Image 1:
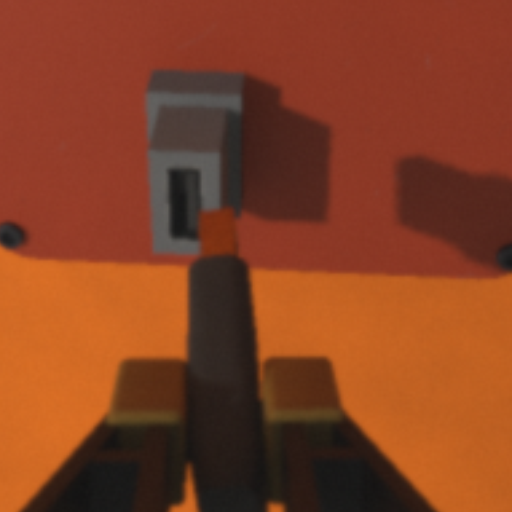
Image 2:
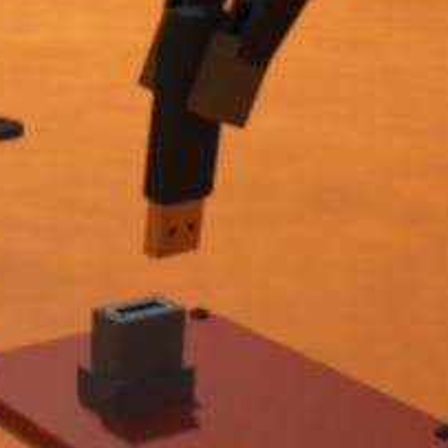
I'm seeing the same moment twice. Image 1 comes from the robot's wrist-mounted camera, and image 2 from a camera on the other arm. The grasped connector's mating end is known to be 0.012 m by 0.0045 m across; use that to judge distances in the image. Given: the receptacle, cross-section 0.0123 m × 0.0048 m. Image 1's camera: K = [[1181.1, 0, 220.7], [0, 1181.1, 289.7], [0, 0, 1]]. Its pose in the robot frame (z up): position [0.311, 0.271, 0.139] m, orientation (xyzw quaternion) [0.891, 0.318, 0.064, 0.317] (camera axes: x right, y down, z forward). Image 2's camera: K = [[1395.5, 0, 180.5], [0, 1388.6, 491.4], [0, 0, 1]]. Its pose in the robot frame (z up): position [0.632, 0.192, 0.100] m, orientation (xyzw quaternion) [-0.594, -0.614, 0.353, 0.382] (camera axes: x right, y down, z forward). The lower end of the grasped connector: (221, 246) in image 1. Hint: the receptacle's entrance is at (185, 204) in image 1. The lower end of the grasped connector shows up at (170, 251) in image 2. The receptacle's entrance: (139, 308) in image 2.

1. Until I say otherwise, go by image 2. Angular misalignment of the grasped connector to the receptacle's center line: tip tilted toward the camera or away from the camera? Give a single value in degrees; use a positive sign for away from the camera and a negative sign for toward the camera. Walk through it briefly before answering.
If it were straight, the grasped connector would be seen about 72° from end-on
It's seen about 68° from end-on
Its tail end leans 72 - 68 = 4° toward the camera, so its tip points away from the camera
Final answer: 4
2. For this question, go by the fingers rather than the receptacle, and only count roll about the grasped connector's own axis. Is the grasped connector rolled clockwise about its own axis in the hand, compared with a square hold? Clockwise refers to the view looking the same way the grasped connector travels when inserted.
No
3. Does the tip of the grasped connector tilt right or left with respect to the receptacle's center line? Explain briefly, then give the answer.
Tip at (170, 251)
30 mm back along its center line: (188, 107)
If it were straight, that would be at (178, 103)
The difference has a component of 10.0 px right
At about 5.17 px/mm, that's 10.0 / 5.17 = 1.9 mm
Its tail end leans asin(1.9 / 30) = 4° that way, so its tip points left
Final answer: Left
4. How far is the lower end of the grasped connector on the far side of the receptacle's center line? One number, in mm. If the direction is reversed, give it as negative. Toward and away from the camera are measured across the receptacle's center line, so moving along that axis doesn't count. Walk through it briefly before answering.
Image 2: tip at (170, 251), receptacle at (139, 308)
Image 1: tip at (221, 246), receptacle at (185, 204)
Let g be the gap along the axis, d the offset away from image 2's camera, and s the offset to the right in image 2
s ≈ 6.1 mm
In image 2 it looks 11.7 mm out along the axis: 0.94 g + 0.34 d = 11.7
In image 1 it looks 5.7 mm across the axis (right is positive): -0.89 d + 0.45 s = 5.7
Solving: g = 13.6 mm, d = -3.3 mm
Final answer: -3.3
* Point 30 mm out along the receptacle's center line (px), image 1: (157, 339)
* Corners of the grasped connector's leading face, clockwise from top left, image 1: (198, 209), (233, 206), (242, 280), (209, 284)
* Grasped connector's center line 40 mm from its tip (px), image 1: (228, 468)
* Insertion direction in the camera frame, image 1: [0.09, -0.61, 0.79]
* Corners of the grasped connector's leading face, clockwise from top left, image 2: (141, 253), (184, 242), (199, 250), (156, 261)
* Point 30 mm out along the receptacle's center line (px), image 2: (144, 167)
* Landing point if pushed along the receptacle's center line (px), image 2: (167, 314)
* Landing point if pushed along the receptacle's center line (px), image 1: (229, 189)
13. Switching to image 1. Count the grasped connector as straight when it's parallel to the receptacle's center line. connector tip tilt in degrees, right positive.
-6
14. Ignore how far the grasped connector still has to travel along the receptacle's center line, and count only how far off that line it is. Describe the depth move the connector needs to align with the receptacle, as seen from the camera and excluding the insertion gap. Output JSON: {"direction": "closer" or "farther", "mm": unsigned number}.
{"direction": "farther", "mm": 3.8}
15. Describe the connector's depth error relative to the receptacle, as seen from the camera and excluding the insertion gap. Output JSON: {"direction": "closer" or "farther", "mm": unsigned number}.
{"direction": "closer", "mm": 3.8}
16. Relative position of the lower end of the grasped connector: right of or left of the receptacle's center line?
Right
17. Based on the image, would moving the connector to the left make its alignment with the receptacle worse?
No
